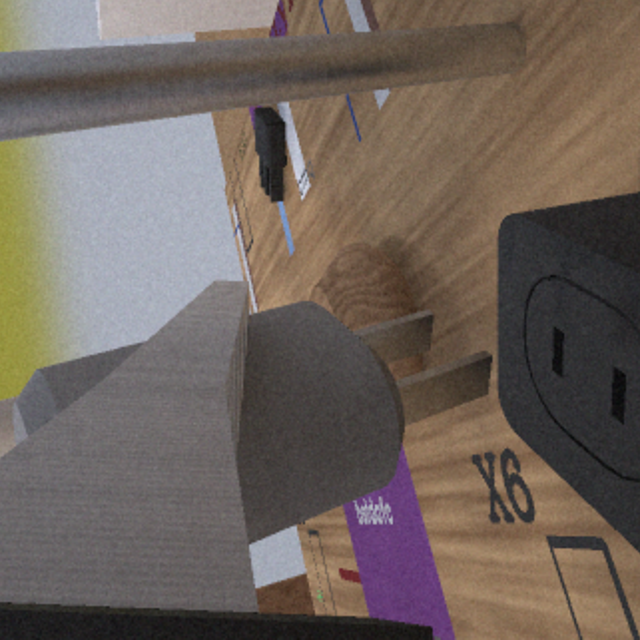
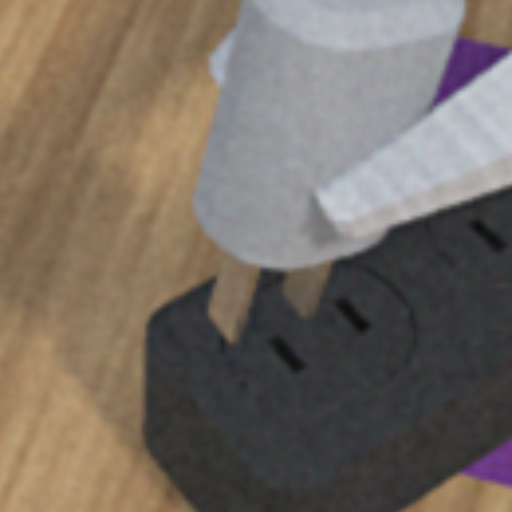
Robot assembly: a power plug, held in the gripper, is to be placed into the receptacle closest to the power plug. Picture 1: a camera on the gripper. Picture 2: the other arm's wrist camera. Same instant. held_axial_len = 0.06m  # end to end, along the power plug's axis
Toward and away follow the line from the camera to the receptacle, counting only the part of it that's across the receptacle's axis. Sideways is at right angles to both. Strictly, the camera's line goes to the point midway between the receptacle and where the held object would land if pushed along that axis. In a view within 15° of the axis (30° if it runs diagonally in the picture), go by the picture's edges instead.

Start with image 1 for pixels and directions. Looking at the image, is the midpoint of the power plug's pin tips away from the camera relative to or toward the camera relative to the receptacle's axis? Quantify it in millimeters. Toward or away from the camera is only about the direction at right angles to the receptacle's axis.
away, 9.6 mm
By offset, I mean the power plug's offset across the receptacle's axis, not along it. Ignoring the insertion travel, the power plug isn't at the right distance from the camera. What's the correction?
Bring it closer to the camera.
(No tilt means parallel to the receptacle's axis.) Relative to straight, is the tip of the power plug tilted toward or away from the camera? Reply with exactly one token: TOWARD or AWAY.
AWAY
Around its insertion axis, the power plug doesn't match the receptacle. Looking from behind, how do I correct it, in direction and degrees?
Counter-clockwise by 6°
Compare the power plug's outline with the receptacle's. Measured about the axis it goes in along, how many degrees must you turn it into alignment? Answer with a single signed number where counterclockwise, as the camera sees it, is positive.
+6 degrees
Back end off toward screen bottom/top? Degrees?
Toward screen bottom, 5°
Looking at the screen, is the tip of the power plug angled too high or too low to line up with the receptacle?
Too high
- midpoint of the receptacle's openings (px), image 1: [586, 372]
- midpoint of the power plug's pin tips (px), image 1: [458, 349]
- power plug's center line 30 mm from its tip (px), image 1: [277, 409]
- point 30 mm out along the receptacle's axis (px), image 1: [386, 423]
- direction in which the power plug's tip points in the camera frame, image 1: [0.86, -0.13, 0.50]
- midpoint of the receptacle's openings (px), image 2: [319, 334]
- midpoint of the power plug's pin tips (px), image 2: [260, 316]
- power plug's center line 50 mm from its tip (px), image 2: [344, 35]
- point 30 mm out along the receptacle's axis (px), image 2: [340, 209]
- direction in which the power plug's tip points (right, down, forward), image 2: [-0.18, 0.71, 0.68]
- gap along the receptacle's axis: 13.2 mm
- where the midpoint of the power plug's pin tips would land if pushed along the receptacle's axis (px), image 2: [254, 368]
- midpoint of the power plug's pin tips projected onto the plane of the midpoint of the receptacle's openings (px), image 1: [535, 331]
